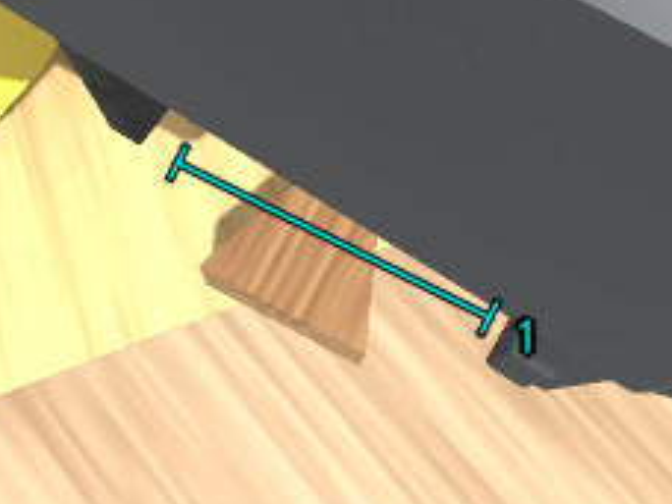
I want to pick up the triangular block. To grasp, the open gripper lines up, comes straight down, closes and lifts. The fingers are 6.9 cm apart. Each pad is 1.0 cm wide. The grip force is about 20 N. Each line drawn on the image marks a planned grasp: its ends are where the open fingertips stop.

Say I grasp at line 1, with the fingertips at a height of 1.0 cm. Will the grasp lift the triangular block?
Yes
